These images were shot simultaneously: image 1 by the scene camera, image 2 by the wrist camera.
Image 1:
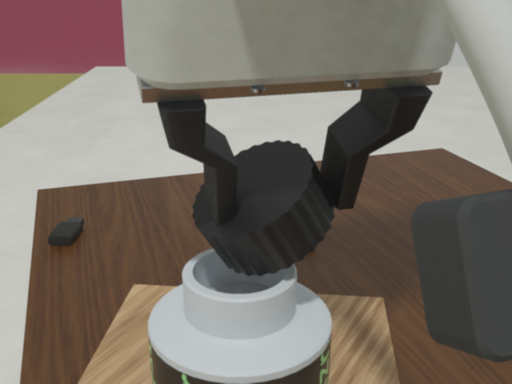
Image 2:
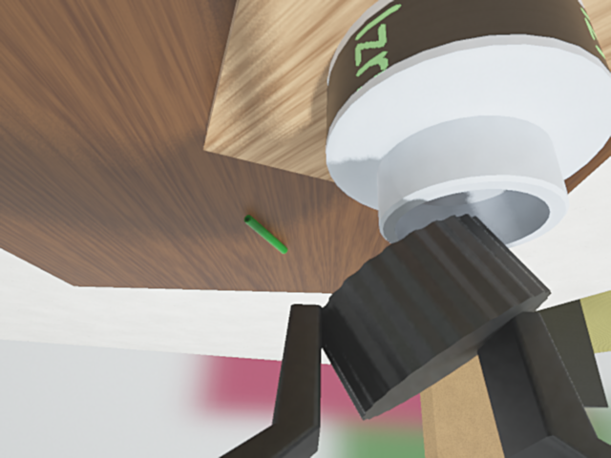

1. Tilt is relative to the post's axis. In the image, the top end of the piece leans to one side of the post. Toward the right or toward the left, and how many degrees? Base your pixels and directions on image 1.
Toward the left, 26°
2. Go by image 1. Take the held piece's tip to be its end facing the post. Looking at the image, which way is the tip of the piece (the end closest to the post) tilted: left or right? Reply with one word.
right
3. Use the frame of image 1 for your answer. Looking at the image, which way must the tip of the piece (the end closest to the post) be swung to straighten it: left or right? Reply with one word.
left
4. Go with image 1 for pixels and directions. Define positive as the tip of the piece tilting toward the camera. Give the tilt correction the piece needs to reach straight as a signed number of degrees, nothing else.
19
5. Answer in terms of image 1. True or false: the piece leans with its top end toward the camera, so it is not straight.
True
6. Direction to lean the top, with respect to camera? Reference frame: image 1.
Away from the camera.
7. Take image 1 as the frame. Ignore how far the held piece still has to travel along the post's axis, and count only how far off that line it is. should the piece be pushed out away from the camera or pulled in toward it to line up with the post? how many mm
pulled in toward the camera, 13.1 mm
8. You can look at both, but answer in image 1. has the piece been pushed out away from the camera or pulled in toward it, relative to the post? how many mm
pushed out away from the camera, 13.1 mm
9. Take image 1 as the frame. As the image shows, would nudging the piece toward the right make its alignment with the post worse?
Yes
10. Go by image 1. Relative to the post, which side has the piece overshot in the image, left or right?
Right
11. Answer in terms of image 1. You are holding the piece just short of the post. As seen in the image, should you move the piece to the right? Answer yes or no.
No
